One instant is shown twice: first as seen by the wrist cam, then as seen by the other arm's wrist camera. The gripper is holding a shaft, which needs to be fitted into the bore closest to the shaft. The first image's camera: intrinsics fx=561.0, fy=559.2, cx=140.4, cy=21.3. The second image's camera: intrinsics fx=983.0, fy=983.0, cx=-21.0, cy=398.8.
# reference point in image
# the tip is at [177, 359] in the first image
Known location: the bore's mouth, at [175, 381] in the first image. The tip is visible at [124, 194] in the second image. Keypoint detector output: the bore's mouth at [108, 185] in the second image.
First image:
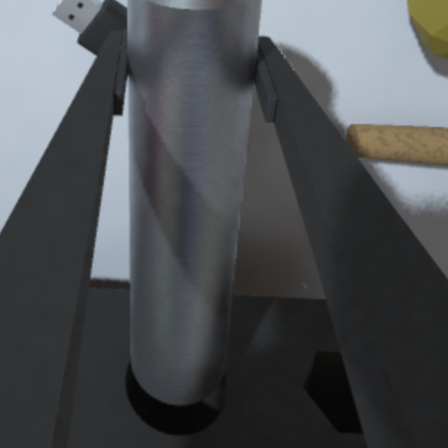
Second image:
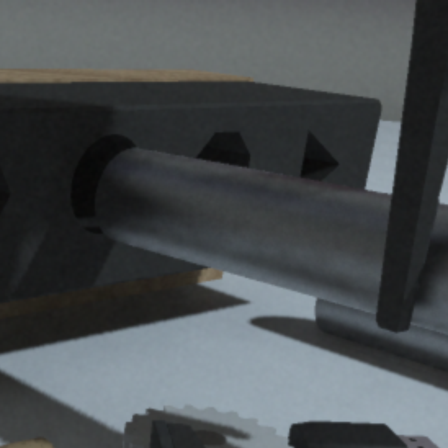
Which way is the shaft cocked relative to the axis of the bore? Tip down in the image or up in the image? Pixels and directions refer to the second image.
Down
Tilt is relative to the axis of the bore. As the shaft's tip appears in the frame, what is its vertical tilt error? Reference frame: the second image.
Tip tilted down
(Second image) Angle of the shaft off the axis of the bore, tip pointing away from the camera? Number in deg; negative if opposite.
-0.9
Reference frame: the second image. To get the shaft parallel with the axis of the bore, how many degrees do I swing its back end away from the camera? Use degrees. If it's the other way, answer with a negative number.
-0.9
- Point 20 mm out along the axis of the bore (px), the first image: [179, 336]
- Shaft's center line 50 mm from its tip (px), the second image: [258, 225]
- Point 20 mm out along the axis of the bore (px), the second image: [154, 197]
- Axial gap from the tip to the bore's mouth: 7.6 mm
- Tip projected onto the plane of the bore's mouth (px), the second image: [107, 189]
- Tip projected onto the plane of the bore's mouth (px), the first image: [176, 376]
